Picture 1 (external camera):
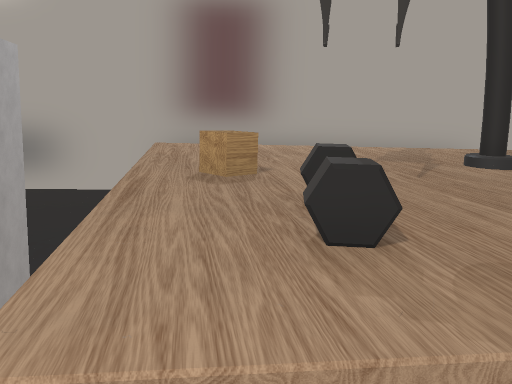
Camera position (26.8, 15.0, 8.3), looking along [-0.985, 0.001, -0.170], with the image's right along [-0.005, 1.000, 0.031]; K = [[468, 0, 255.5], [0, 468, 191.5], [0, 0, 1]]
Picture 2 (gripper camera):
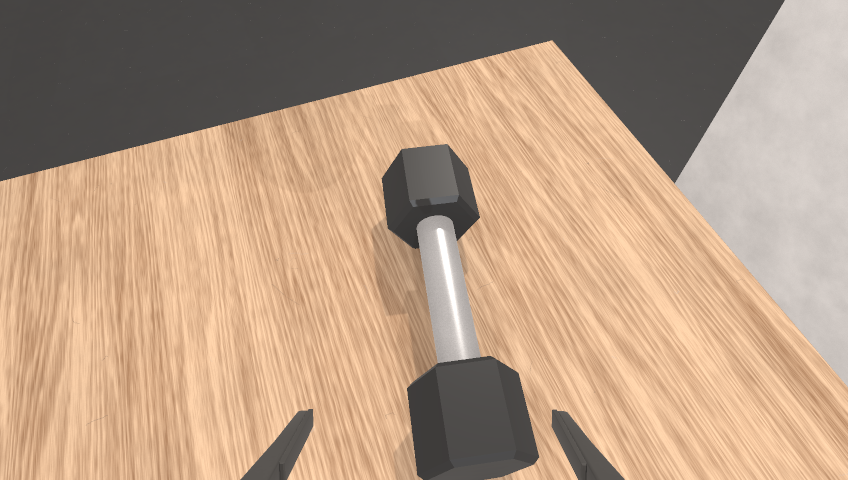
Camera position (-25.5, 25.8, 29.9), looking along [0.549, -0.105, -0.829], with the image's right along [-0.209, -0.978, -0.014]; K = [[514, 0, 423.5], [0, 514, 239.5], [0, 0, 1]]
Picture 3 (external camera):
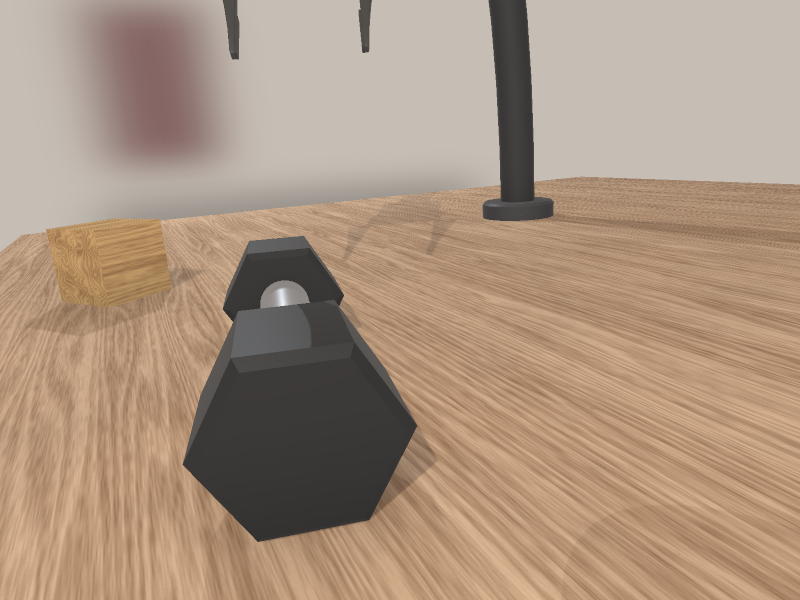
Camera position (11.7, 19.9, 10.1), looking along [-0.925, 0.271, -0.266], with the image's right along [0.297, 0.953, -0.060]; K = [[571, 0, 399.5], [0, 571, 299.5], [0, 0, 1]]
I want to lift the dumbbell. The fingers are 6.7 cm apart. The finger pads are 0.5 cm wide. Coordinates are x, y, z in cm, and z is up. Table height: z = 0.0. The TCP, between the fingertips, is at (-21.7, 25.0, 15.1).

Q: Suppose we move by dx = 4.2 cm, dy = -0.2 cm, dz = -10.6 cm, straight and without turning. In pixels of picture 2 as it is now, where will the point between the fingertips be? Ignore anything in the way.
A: (417, 390)

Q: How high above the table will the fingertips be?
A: 4.5 cm

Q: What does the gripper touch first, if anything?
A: The dumbbell
